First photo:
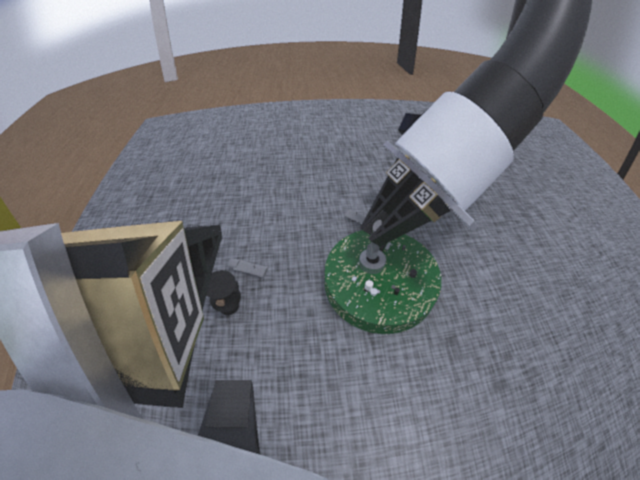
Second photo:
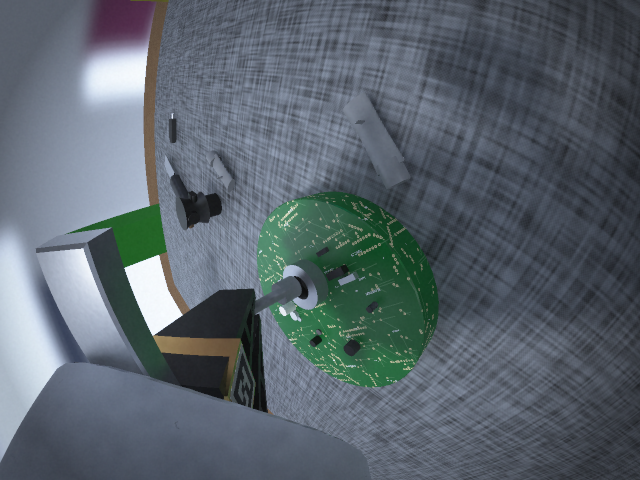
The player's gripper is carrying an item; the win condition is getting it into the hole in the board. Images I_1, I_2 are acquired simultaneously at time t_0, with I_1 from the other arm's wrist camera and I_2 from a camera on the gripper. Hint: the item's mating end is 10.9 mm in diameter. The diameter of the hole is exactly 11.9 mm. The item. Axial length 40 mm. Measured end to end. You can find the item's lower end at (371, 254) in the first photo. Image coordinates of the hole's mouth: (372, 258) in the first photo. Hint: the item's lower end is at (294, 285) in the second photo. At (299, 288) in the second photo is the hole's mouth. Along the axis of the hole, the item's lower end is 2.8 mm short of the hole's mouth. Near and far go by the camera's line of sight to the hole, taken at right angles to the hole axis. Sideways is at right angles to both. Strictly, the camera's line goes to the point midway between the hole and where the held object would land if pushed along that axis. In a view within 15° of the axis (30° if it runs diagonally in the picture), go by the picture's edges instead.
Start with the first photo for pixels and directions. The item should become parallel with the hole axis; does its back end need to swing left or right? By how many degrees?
0°
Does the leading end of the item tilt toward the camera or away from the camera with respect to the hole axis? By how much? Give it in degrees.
1° away
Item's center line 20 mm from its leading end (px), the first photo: (374, 240)
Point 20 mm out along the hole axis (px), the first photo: (375, 244)
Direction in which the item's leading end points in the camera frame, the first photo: [0.01, 0.66, 0.75]
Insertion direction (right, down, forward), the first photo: [0.00, 0.68, 0.73]
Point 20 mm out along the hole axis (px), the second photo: (267, 306)
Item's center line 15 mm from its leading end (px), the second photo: (269, 299)
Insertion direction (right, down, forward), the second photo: [0.65, -0.30, 0.70]
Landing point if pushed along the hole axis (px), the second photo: (298, 283)
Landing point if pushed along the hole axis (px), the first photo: (371, 256)
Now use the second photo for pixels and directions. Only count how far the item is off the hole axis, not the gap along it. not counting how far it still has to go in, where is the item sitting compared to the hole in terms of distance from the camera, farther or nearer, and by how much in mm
nearer, 1.6 mm
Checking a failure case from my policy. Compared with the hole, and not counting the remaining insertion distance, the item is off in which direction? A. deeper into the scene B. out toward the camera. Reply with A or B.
B
